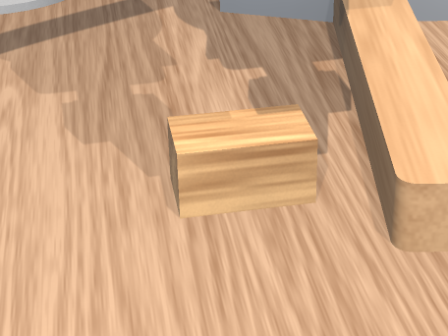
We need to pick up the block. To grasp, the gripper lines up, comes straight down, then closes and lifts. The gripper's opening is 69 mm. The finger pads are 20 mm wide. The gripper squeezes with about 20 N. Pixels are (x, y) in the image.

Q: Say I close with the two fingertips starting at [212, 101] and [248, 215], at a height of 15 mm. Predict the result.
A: It's held firmly, and lifts cleanly.
